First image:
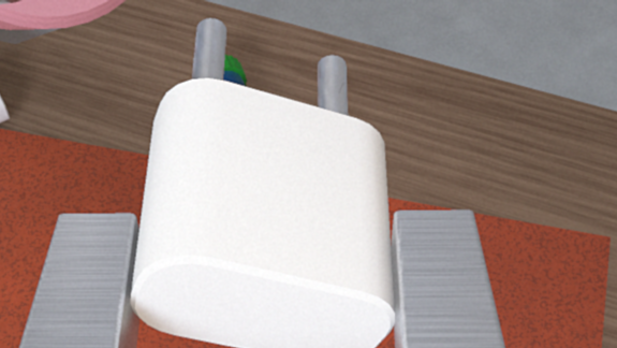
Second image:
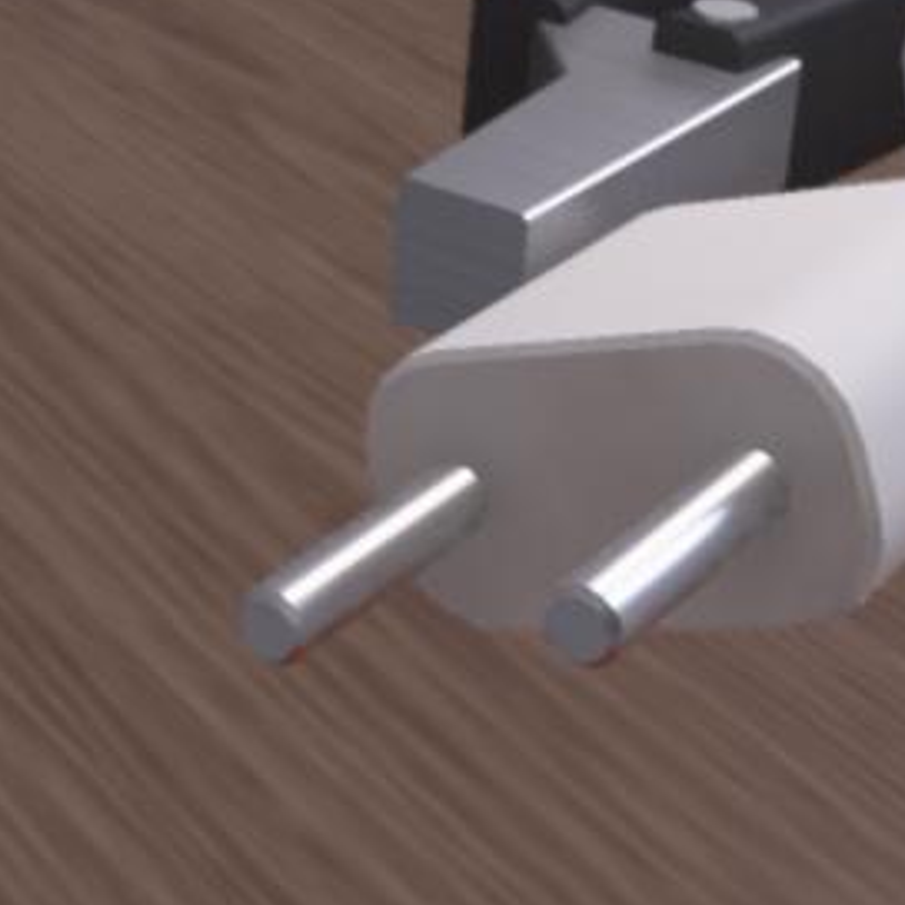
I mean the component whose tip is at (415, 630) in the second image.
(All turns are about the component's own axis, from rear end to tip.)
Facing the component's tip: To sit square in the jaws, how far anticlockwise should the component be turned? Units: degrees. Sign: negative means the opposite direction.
-22
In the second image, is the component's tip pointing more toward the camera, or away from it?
toward
